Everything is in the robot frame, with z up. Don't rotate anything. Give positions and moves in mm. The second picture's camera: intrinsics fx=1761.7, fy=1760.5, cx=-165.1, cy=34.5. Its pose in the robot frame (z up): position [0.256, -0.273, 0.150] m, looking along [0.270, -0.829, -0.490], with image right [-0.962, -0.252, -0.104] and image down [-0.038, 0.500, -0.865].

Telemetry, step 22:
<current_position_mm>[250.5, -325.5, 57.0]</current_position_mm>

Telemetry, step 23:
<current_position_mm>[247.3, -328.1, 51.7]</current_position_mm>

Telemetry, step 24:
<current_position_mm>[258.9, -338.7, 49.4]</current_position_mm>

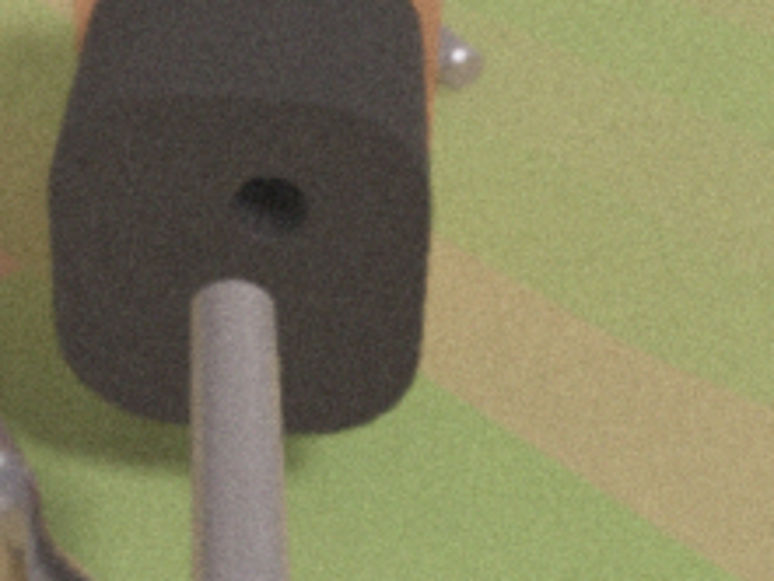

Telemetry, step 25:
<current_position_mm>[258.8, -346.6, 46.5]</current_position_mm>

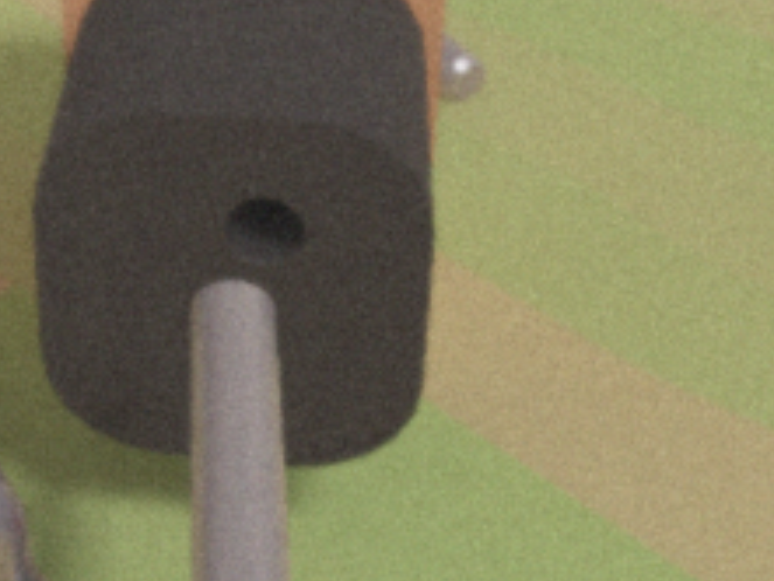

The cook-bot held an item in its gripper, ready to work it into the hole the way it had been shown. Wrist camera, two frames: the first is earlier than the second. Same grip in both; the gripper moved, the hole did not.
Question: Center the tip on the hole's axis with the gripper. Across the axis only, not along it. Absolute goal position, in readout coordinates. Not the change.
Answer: [256.8, -346.6, 42.9]
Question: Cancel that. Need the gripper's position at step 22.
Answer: [250.5, -325.5, 57.0]
